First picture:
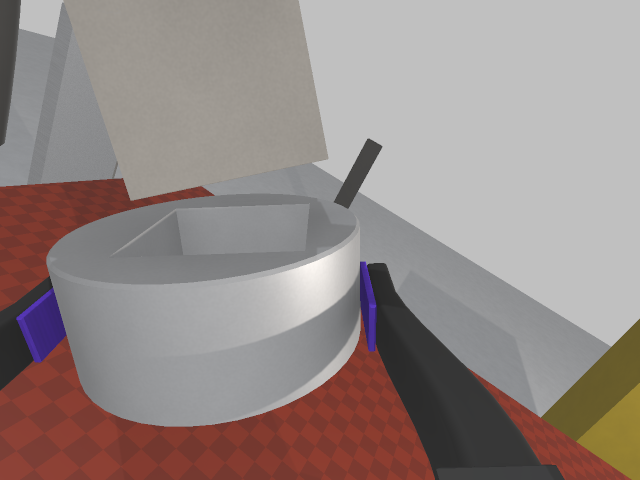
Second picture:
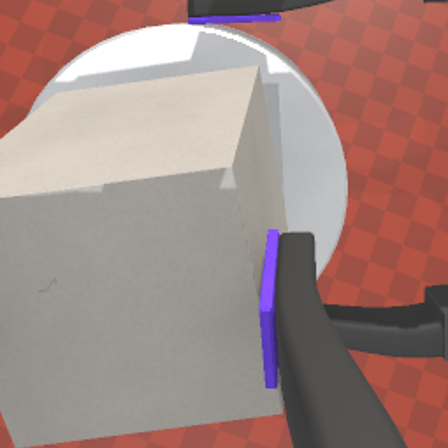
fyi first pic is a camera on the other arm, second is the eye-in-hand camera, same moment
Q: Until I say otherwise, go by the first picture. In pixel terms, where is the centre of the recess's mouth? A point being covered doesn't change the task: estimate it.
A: (227, 225)

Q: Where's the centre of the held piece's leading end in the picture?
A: (240, 171)

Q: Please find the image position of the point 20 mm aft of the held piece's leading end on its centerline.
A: (223, 101)

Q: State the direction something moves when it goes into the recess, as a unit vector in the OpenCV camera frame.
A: [0.04, 0.95, 0.32]

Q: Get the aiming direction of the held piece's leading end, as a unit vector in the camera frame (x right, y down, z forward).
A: [0.20, 0.94, 0.27]

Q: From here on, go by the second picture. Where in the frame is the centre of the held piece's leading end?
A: (180, 171)

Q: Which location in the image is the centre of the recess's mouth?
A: (191, 177)

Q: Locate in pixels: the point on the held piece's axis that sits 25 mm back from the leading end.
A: (160, 216)

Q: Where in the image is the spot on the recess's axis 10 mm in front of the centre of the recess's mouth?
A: (187, 186)

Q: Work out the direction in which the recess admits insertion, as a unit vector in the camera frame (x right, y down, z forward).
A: [-0.08, -0.23, 0.97]

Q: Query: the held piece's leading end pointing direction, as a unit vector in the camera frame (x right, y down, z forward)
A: [-0.04, -0.39, 0.92]

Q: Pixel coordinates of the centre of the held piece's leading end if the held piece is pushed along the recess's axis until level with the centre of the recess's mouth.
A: (188, 157)

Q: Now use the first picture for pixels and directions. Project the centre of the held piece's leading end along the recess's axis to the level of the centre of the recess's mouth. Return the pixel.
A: (246, 224)

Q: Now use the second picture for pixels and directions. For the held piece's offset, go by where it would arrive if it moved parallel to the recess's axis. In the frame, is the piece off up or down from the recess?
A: up

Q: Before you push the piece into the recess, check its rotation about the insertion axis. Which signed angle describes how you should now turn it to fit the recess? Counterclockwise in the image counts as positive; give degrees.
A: -6°

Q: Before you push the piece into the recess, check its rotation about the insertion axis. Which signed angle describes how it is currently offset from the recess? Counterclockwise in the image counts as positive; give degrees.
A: +6°

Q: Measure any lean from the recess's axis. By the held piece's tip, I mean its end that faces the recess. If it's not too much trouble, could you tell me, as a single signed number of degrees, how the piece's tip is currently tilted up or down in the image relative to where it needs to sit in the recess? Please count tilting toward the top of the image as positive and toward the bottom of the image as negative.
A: +9°

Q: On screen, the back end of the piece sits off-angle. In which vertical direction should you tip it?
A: Up

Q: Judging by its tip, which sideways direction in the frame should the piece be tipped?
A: Left

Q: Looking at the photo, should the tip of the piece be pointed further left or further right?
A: It should be pointed further left.

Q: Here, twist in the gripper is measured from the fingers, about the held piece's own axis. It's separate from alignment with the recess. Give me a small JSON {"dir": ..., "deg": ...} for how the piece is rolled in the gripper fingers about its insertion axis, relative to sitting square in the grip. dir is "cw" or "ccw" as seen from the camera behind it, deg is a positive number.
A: {"dir": "ccw", "deg": 6}
